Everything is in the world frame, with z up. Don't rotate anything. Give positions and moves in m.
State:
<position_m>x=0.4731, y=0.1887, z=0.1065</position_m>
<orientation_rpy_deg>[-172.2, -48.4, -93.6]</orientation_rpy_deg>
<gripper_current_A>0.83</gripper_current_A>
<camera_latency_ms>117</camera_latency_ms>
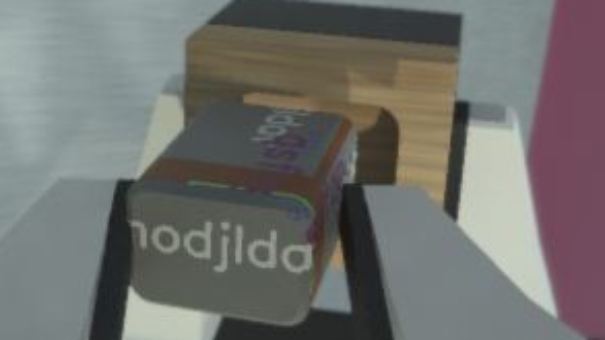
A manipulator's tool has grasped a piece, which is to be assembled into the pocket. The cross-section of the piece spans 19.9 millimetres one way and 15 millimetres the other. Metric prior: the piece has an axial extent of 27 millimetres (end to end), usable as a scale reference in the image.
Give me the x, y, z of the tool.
x=0.4731, y=0.1887, z=0.1065
